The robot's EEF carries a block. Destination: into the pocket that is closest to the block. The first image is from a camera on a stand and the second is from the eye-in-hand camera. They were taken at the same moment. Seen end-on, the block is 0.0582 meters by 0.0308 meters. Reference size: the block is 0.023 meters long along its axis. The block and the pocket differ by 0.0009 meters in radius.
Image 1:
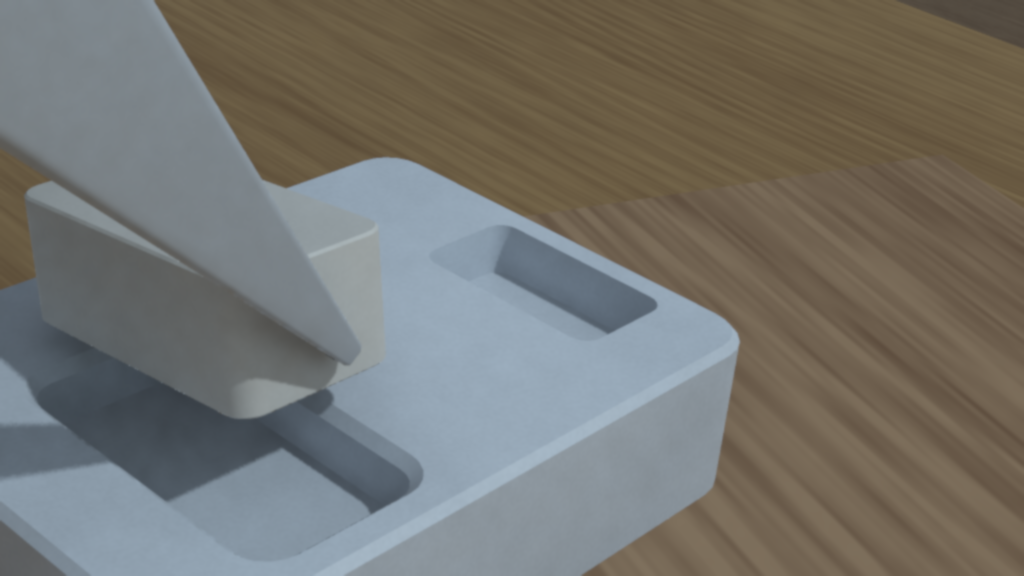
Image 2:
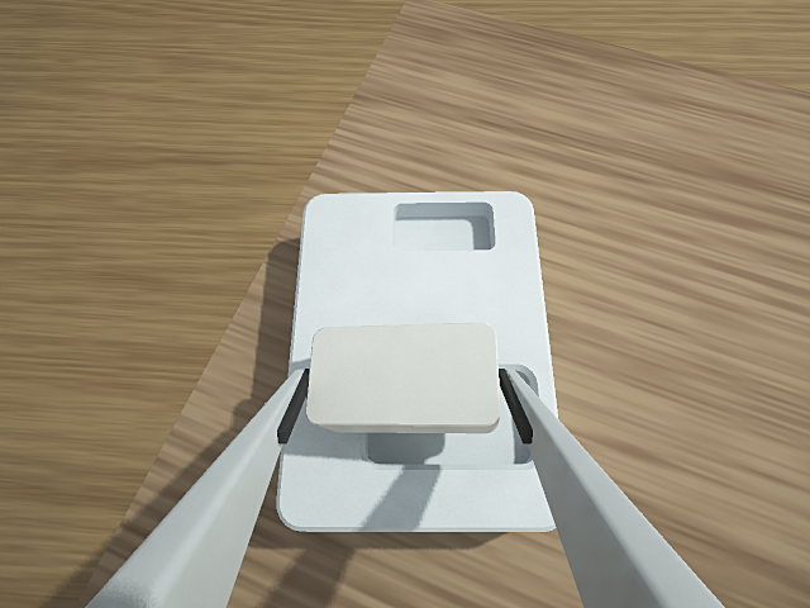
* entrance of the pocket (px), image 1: (219, 428)
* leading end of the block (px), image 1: (209, 336)
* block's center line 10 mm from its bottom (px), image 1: (203, 281)
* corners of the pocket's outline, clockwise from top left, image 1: (22, 384), (185, 319), (425, 474), (261, 562)
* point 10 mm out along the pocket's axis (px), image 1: (219, 375)
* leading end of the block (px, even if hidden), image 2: (411, 387)
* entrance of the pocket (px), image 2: (450, 415)
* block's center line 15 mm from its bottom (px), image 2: (404, 378)
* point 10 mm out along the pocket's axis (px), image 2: (452, 411)
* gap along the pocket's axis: 7.3 mm
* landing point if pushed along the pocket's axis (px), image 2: (412, 390)
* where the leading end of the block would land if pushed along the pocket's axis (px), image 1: (209, 374)
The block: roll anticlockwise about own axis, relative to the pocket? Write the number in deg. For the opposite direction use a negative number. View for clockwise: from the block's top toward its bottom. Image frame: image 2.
-1
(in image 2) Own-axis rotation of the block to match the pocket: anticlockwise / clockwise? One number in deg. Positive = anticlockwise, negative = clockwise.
1
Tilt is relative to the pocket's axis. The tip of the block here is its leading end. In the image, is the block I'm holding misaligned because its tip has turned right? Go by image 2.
Yes
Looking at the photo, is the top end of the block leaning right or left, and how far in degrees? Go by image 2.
Left, 9°
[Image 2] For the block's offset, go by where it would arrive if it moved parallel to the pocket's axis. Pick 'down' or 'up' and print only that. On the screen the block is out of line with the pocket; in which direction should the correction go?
down
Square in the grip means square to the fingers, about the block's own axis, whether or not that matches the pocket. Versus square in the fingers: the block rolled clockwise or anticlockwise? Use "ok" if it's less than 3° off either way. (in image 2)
ok
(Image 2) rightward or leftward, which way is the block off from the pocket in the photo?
leftward
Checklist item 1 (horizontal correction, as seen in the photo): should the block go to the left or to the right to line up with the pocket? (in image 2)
Right
